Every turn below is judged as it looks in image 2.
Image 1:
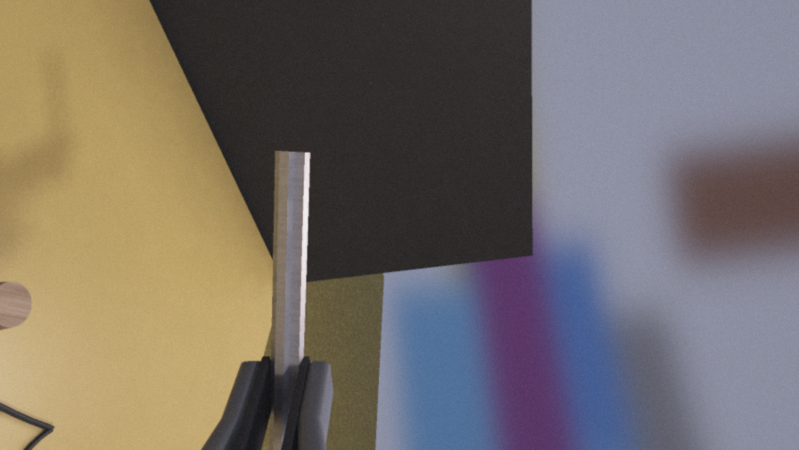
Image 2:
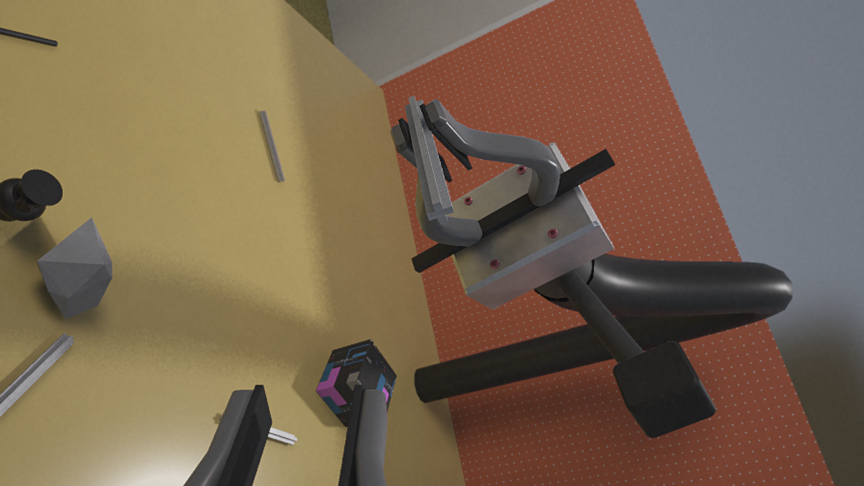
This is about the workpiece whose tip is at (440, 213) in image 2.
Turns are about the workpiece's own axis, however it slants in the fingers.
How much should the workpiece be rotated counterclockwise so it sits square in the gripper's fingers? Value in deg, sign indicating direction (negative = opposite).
16

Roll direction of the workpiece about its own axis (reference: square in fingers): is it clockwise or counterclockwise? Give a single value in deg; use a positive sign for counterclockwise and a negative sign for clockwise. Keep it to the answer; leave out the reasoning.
-16
